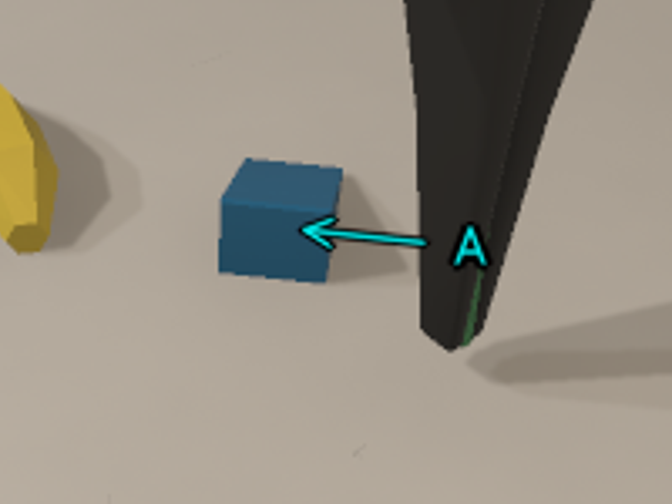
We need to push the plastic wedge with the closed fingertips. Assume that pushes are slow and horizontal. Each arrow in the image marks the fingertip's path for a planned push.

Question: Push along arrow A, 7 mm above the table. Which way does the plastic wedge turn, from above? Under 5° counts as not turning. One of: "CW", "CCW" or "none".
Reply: CW

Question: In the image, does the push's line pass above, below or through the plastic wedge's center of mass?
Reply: Below it

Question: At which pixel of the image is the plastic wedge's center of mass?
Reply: [281, 212]

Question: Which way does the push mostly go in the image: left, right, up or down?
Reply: left
